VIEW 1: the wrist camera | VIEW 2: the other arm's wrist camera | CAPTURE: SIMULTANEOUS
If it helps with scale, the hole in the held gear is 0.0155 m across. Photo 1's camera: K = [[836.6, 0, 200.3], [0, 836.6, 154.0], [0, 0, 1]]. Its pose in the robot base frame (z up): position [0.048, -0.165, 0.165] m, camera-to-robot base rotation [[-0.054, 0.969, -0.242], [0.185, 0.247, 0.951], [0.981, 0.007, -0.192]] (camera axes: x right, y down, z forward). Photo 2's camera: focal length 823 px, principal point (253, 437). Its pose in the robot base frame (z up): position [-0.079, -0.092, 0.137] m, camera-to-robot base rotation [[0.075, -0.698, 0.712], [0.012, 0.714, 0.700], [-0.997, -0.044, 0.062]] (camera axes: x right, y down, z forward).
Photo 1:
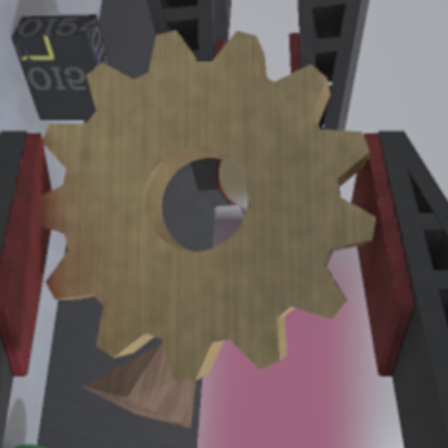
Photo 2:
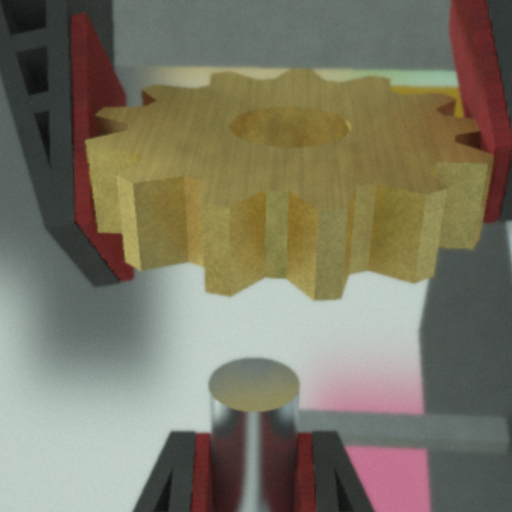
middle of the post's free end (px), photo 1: (254, 173)
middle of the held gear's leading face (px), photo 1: (209, 205)
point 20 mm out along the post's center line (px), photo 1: (238, 154)
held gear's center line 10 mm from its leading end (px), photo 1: (196, 199)
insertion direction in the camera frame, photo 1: [0.20, 0.17, 0.97]
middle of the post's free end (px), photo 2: (254, 383)
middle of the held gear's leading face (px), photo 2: (287, 205)
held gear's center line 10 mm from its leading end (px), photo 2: (289, 131)
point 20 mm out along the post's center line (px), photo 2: (254, 260)
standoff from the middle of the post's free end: 23.7 mm
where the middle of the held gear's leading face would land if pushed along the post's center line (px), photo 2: (283, 350)
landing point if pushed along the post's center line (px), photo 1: (232, 220)
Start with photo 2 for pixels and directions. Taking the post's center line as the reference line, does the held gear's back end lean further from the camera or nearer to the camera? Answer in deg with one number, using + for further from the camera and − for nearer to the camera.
1.0
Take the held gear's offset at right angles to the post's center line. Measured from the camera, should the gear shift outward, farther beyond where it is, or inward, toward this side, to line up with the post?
Inward
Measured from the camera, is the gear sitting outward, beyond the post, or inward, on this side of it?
Outward
